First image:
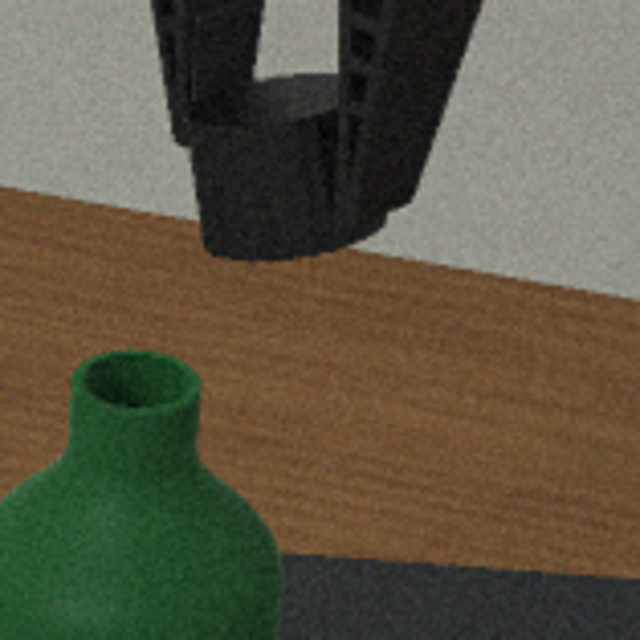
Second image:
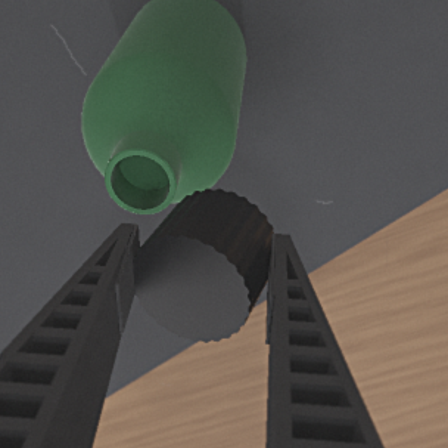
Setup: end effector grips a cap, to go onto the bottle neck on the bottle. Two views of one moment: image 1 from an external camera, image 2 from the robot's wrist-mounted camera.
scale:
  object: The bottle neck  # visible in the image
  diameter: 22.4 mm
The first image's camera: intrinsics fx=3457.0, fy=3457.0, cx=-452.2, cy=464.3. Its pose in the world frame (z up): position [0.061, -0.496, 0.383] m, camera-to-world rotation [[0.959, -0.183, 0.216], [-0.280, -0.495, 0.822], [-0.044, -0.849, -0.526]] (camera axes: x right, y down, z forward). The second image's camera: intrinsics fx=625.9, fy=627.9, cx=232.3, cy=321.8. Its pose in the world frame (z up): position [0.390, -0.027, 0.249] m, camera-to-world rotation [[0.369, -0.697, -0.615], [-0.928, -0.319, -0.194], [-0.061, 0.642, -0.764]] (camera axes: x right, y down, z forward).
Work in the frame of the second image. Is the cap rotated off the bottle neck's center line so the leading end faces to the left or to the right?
right
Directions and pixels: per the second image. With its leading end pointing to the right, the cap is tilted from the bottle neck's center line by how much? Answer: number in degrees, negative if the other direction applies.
16
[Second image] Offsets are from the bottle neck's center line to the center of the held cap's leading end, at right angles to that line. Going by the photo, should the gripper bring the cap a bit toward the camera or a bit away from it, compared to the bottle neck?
A bit away from the camera, 12.1 mm.
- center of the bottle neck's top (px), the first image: [136, 380]
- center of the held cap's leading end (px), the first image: [294, 232]
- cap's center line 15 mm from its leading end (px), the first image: [282, 144]
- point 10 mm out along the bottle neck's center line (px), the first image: [139, 330]
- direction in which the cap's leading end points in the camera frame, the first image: [0.20, 0.93, 0.31]
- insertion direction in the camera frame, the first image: [0.04, 0.85, 0.53]
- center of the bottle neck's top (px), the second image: [140, 183]
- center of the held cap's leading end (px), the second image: [222, 241]
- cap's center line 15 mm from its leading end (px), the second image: [201, 273]
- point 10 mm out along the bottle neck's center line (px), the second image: [134, 199]
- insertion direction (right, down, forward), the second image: [0.06, -0.64, 0.76]
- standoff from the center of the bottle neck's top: 38.4 mm
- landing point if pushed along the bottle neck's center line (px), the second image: [232, 172]
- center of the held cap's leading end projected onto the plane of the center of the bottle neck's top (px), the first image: [278, 434]
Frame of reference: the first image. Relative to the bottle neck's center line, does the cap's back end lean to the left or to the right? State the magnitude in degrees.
12° left
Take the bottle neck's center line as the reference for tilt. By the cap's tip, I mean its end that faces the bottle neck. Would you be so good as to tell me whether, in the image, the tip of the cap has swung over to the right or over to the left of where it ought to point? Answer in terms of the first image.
It has swung 12° over to the right.
